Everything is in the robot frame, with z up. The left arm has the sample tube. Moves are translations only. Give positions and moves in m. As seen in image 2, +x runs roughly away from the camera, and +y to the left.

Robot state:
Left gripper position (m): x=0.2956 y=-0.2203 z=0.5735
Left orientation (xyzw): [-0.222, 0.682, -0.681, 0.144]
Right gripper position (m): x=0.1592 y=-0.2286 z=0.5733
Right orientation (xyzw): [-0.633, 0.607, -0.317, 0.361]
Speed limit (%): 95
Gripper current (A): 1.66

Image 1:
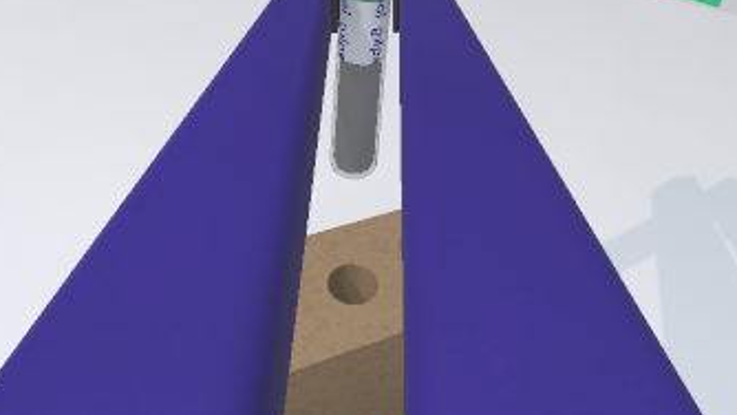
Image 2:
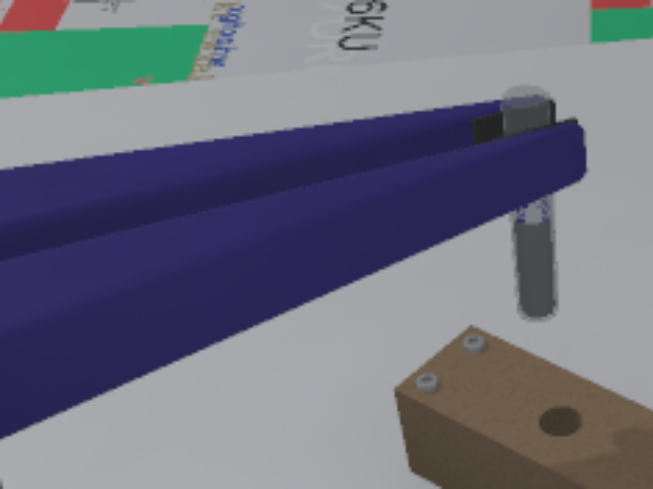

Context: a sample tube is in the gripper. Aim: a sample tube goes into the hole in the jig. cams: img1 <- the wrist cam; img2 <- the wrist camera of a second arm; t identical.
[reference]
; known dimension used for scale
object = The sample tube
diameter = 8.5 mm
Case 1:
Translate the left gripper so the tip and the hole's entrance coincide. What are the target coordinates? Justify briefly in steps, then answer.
Now at x=0.2956 y=-0.2203 z=0.5735
Move by x=-0.0011 y=-0.0032 z=-0.0294
x: 0.2956 - 0.0011 = 0.2945
y: -0.2203 - 0.0032 = -0.2235
z: 0.5735 - 0.0294 = 0.5441
Answer: x=0.2945 y=-0.2235 z=0.5441
